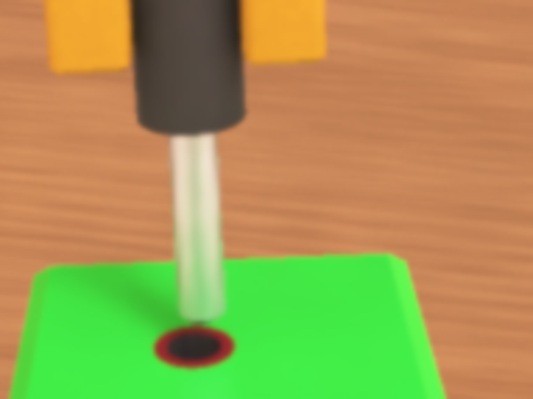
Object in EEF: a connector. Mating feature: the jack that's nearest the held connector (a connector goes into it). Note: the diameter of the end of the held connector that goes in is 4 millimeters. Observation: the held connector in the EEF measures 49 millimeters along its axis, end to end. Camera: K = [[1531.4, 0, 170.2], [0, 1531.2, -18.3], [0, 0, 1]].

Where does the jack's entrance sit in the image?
(194, 347)

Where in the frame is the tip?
(202, 315)

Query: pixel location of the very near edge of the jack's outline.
(194, 361)

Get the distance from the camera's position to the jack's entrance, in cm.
13.1 cm

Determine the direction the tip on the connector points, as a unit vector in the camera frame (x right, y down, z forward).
[0.05, 0.96, 0.29]

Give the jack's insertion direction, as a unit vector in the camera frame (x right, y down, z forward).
[0.05, 0.96, 0.29]

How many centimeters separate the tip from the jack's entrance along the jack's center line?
0.21 cm

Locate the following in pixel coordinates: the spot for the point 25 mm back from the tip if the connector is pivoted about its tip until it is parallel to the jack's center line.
(189, 32)

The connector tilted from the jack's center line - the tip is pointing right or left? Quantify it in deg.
0°

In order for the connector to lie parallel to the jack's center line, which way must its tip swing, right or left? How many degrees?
0°

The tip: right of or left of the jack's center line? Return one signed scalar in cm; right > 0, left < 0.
0.08
